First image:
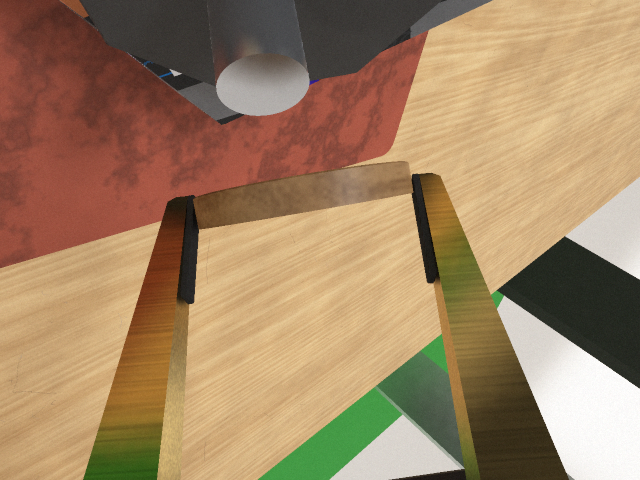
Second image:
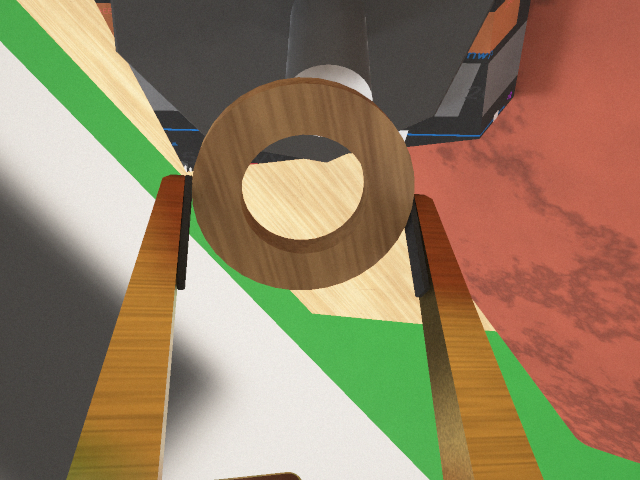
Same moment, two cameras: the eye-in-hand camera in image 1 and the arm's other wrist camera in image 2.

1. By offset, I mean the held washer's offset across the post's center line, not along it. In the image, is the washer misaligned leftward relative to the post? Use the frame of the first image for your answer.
No
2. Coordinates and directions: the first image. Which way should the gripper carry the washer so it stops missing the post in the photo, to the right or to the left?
It should carry it to the left.
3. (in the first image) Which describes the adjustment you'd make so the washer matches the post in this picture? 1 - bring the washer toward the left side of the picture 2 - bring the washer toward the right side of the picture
1
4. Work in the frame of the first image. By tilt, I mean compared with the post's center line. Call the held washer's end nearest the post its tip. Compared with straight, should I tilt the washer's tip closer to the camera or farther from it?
Farther from the camera.
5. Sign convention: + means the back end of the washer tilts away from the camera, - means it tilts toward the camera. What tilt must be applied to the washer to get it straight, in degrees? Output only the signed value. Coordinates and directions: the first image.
-26
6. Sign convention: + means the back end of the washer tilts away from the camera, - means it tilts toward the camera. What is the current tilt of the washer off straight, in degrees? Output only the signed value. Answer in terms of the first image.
+26
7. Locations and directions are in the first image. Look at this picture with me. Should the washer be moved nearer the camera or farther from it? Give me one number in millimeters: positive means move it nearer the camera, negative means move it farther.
-2 mm
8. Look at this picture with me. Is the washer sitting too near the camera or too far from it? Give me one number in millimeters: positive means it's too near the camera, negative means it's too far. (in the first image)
+2 mm
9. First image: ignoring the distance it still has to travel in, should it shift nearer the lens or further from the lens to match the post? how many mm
further from the lens, 2 mm
